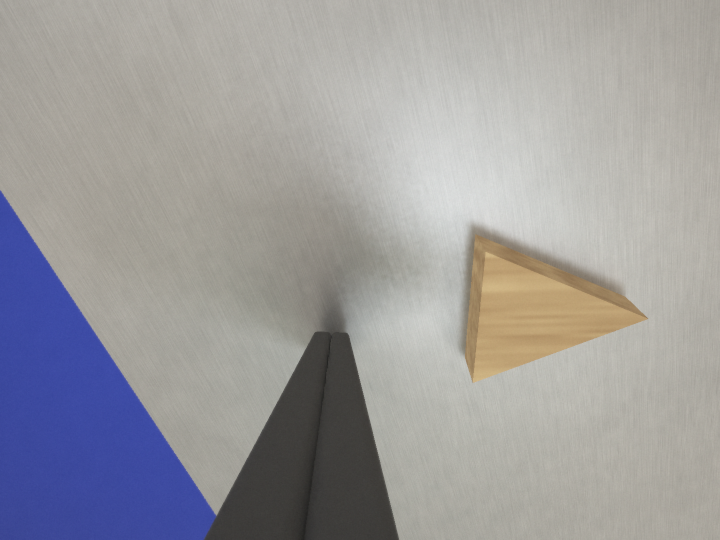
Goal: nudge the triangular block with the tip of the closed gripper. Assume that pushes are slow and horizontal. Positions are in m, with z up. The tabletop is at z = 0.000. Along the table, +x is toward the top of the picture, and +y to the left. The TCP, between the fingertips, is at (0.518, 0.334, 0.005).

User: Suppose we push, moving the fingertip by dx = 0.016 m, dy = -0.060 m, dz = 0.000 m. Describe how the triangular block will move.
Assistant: It slides along with almost no turn.

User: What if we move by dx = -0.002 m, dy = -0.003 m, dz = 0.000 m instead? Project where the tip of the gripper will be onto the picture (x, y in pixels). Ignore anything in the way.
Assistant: (339, 351)
